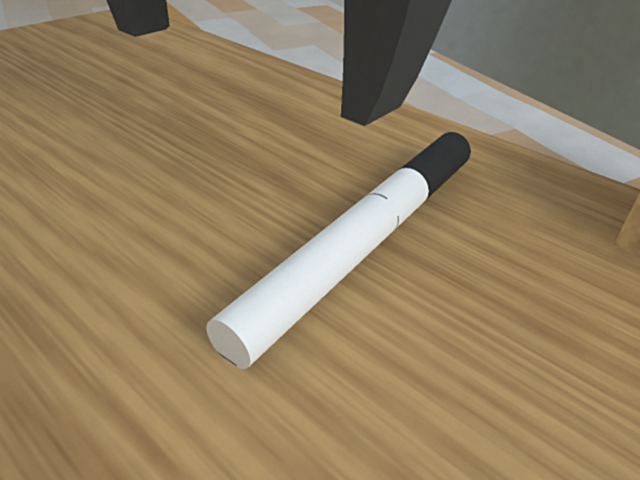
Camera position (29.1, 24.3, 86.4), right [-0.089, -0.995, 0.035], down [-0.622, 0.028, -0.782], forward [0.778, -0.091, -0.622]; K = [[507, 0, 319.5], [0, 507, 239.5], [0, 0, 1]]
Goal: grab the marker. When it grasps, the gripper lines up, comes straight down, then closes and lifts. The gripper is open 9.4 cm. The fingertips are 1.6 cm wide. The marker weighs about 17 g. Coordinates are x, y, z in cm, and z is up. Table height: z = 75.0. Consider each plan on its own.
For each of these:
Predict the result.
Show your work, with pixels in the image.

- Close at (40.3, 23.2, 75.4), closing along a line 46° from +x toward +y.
Open fingertips: (207, 231) and (446, 376)
Their height above the table: 0.4 cm
Way in: clear.
The fingers overlap it by 1.2 cm from their tips.
Width at the pads: 1.6 cm
Once gripped, the pads press on it head-on.
Weight: about 17 g
Center of mass: (369, 222), 3.8 cm horizontally from the middle of where it's gripped
The pads can hold that.
Answer: It's held firmly, and lifts cleanly.

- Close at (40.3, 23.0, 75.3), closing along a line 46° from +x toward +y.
Open fingertips: (212, 233) and (450, 377)
Their height above the table: 0.3 cm
Way in: clear.
The fingers overlap it by 1.3 cm from their tips.
Width at the pads: 1.6 cm
Once gripped, the pads press on it head-on.
Weight: about 17 g
Center of mass: (369, 222), 3.7 cm horizontally from the middle of where it's gripped
The pads can hold that.
Answer: It's held firmly, and lifts cleanly.

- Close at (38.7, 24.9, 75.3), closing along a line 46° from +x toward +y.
Open fingertips: (150, 263) and (393, 435)
Their height above the table: 0.3 cm
Way in: clear.
The fingers overlap it by 1.3 cm from their tips.
Width at the pads: 1.6 cm
Once gripped, the pads press on it head-on.
Weight: about 17 g
Center of mass: (369, 222), 6.1 cm horizontally from the middle of where it's gripped
The pads can hold that.
Answer: It's held firmly, and lifts cleanly.
